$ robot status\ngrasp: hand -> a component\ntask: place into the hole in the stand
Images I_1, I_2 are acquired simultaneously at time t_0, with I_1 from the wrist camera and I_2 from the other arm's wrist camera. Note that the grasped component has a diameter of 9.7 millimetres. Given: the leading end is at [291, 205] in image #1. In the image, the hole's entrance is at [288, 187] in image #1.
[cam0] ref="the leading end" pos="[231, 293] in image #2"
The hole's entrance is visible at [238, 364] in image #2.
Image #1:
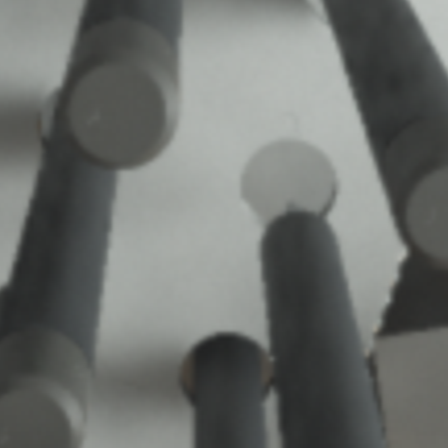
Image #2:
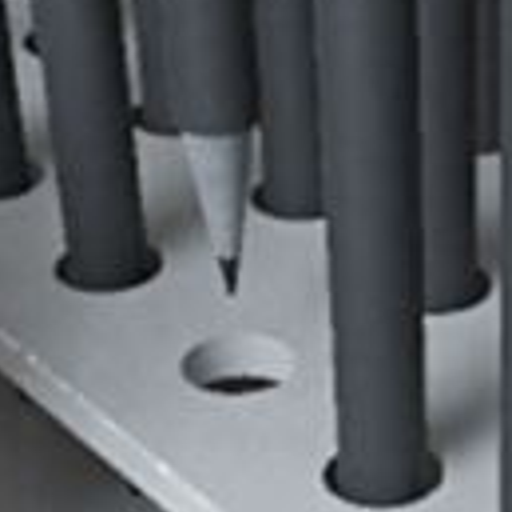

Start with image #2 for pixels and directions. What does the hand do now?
It's lined up and straight, so push it straight in.
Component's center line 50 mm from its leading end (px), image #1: [311, 325]
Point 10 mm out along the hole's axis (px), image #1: [291, 207]
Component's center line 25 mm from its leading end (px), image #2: [213, 70]
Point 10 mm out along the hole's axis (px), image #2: [231, 282]
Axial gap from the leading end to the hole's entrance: 9 mm
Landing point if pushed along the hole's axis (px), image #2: [237, 363]
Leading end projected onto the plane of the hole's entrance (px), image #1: [288, 188]
